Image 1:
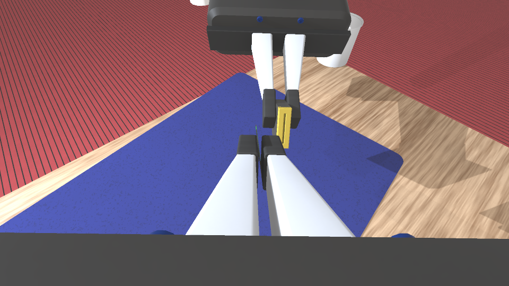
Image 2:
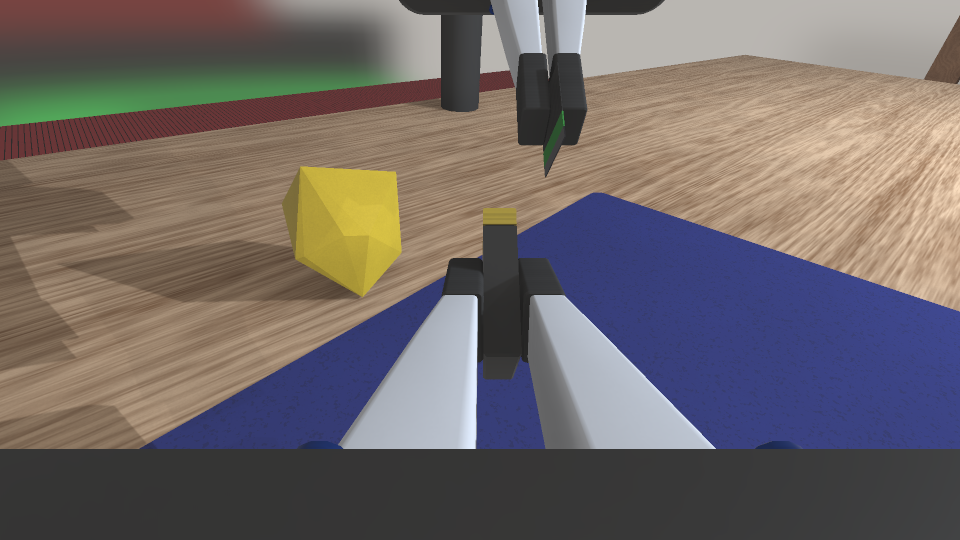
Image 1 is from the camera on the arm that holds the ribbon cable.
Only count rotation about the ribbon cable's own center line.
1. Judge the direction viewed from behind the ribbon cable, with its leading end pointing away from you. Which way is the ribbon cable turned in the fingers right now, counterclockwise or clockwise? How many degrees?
Counterclockwise, 9°

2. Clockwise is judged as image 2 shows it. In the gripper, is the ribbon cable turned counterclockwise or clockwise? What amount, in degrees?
Clockwise, 9°

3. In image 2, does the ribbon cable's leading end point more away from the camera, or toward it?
Toward

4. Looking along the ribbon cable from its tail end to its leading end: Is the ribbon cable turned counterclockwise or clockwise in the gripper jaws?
Counterclockwise

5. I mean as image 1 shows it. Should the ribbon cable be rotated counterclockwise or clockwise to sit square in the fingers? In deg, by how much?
Clockwise, 9°
